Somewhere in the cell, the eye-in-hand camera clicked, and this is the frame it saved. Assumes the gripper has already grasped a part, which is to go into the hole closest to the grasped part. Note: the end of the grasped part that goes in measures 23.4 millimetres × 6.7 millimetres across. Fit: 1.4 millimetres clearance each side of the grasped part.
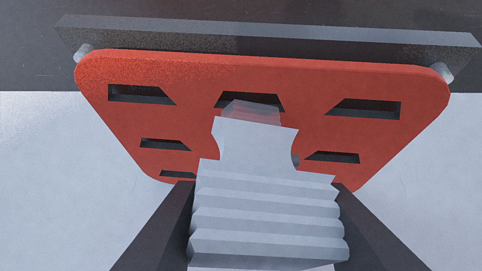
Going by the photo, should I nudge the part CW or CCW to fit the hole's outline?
Nudge it 13° CCW.

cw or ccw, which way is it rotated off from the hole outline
cw

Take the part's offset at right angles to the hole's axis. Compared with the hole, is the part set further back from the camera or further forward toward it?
Further back

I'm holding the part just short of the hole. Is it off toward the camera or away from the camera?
It's off away from the camera.

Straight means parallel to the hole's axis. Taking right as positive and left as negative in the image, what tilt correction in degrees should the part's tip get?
4°

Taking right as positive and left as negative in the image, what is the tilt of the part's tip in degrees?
-4°

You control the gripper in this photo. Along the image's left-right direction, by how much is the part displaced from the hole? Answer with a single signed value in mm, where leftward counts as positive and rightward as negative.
-1.8 mm

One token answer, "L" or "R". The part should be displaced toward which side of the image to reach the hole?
L

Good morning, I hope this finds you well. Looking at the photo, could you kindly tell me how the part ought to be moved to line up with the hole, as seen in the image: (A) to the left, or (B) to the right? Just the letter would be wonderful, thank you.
A
